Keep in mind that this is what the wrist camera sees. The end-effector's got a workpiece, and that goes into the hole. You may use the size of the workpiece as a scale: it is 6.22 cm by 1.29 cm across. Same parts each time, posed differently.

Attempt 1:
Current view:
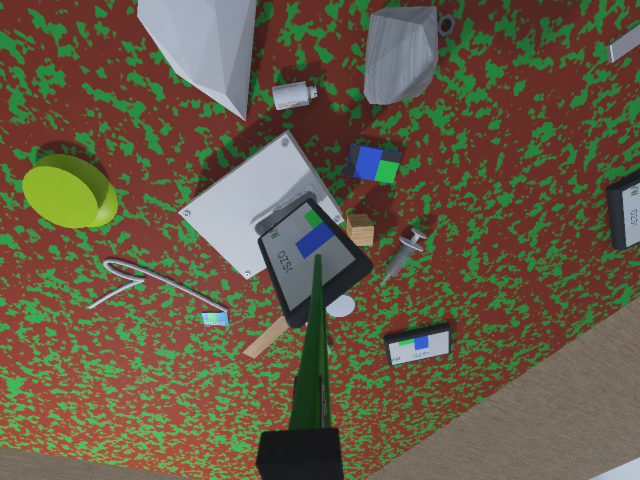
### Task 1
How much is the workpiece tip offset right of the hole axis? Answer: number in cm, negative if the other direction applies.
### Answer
0.19

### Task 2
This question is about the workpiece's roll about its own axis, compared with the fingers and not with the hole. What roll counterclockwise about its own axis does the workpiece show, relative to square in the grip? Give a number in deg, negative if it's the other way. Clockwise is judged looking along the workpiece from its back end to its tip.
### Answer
29

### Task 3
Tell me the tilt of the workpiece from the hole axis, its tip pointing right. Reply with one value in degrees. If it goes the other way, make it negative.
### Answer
-19

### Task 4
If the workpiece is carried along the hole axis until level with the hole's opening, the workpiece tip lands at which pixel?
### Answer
[287, 218]

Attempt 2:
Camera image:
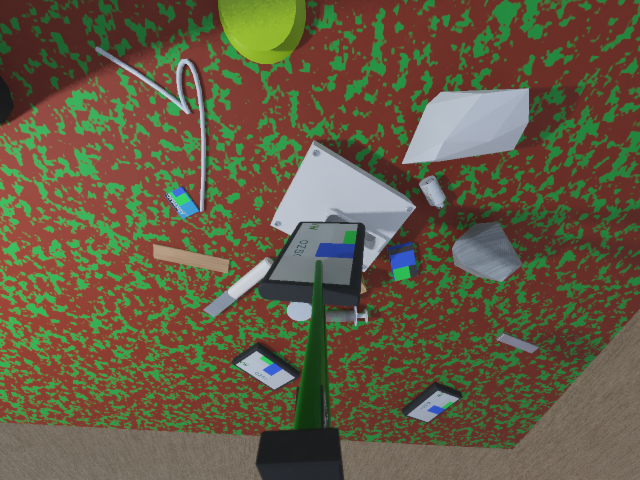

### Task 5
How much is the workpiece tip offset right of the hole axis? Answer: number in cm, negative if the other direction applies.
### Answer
-2.10

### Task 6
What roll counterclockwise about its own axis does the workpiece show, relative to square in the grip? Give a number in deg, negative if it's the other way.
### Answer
-2

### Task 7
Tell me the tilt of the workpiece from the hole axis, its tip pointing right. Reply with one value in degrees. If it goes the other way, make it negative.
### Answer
10

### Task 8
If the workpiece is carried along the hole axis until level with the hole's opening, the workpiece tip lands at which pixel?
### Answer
[329, 216]

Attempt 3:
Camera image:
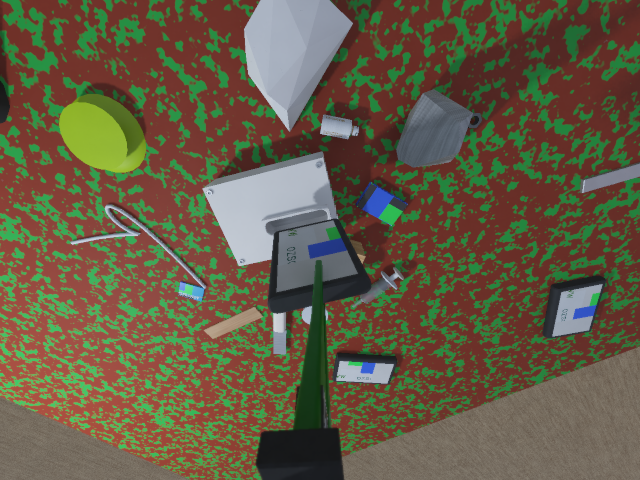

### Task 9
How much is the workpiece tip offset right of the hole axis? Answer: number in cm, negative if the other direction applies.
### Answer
1.13

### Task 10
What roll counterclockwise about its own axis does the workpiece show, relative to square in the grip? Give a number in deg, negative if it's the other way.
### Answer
5

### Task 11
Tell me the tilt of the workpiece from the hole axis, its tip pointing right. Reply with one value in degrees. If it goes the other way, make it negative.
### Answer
-7

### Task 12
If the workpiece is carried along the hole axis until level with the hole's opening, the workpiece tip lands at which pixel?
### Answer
[308, 220]

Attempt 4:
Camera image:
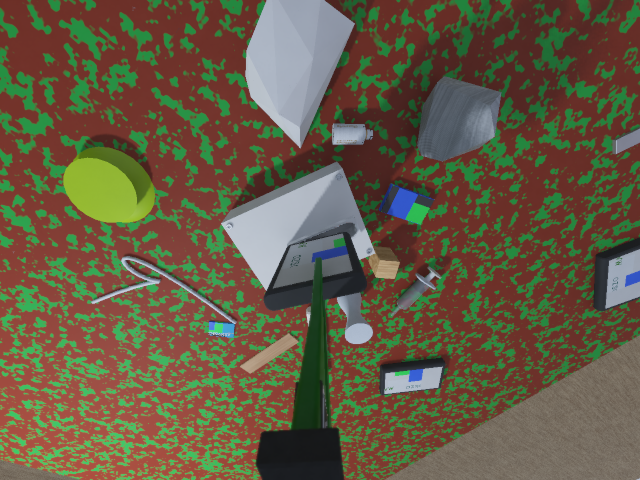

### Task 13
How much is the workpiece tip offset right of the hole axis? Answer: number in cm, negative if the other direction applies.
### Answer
-0.61

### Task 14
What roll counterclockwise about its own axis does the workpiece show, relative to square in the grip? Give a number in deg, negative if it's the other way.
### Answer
9

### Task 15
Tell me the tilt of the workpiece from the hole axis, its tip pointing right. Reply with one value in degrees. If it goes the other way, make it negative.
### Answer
3

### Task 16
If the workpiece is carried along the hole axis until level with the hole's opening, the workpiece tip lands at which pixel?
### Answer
[318, 243]

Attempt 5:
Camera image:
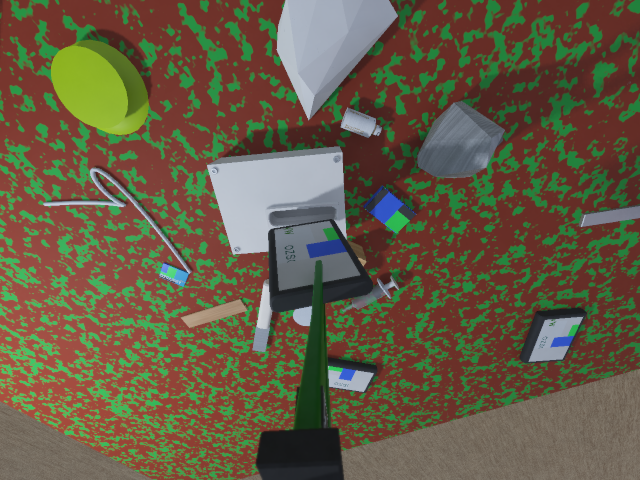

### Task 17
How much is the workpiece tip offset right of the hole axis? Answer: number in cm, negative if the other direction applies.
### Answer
0.14

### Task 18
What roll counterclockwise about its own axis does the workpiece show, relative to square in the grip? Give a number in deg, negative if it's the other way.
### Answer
0

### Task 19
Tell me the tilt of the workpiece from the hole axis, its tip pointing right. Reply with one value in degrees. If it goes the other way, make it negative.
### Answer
-10

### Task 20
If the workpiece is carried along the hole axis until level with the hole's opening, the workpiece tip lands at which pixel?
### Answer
[303, 223]

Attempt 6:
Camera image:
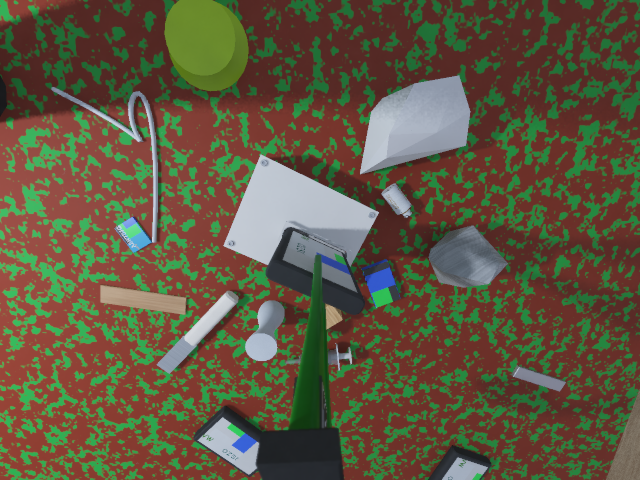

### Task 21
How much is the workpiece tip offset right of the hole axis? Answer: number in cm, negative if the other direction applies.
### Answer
-0.07

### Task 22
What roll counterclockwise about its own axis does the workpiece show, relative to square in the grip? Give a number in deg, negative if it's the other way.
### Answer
-31

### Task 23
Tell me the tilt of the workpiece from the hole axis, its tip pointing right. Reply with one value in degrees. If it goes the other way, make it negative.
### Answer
0

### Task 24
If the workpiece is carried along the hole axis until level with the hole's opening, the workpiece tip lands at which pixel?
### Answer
[314, 246]

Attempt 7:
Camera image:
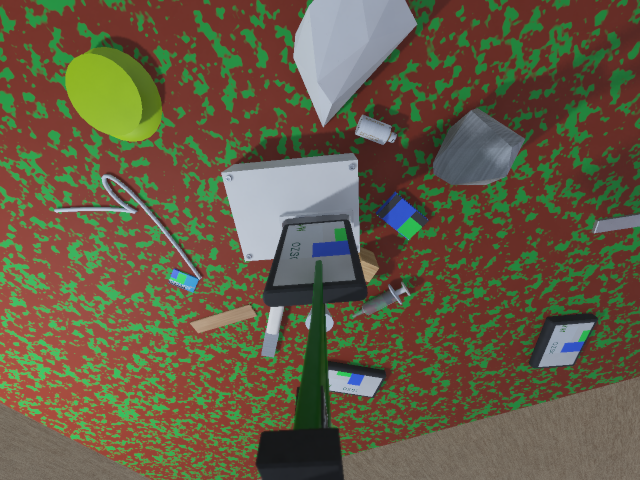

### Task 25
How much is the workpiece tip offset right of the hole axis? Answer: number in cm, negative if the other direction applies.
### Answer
0.00

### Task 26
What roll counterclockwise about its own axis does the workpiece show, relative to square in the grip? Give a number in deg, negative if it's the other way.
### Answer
0

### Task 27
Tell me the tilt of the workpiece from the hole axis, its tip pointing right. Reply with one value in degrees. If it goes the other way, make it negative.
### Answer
0

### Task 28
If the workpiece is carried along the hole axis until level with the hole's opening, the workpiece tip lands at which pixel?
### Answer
[316, 224]

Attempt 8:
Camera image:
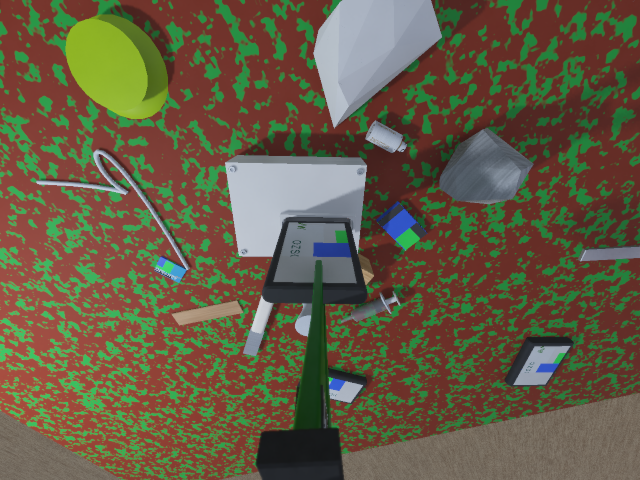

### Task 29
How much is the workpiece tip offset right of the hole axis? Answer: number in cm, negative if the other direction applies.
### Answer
-0.10

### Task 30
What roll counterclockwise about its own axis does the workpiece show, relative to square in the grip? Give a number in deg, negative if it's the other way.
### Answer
-6

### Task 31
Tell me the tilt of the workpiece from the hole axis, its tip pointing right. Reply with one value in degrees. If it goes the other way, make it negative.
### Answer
0

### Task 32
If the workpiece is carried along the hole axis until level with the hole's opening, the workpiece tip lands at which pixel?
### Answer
[316, 225]
